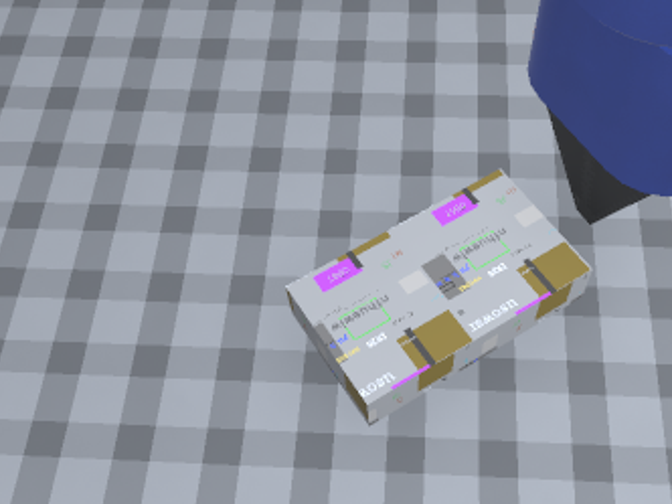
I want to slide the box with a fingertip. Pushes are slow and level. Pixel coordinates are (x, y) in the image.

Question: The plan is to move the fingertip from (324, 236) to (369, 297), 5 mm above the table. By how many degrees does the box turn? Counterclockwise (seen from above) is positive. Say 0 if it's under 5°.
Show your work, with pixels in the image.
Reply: In the image, it goes mostly down.
The center of mass is at (437, 291). Projected to the push's height, it's at (437, 299).
The push's line passes left of the center of mass.
Pushing down, left of the center of mass, turns it counterclockwise.
Answer: 18
